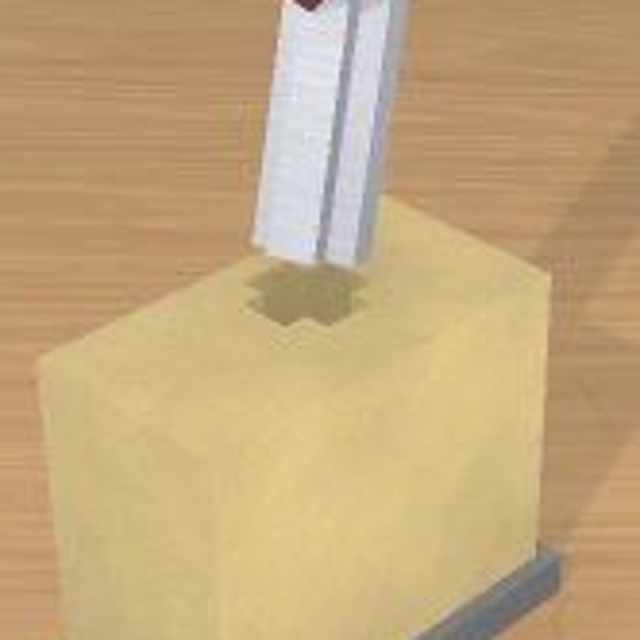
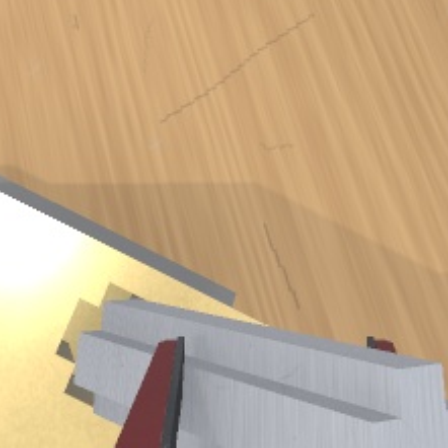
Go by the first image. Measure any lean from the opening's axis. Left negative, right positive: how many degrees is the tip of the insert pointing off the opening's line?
-9°
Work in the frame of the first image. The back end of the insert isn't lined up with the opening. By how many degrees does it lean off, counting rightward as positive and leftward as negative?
+9°
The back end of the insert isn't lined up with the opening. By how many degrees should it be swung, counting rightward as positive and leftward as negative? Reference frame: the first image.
-9°
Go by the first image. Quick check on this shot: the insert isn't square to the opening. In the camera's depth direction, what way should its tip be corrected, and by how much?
Away from the camera, 18°
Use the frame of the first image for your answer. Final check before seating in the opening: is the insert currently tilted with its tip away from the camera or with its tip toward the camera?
It is tilted with its tip 18° toward the camera.
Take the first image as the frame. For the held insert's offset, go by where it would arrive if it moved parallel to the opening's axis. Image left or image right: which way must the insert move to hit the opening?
Image left
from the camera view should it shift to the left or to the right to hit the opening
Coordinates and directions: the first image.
to the left
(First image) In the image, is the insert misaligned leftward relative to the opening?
No
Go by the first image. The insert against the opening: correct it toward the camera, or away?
toward the camera
